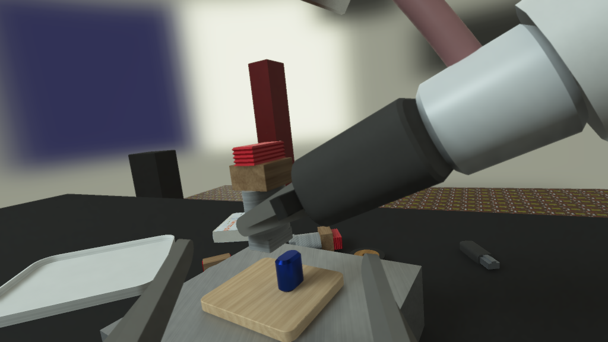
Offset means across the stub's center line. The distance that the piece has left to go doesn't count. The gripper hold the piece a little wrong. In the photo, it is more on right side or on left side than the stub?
Left side

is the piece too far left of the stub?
yes
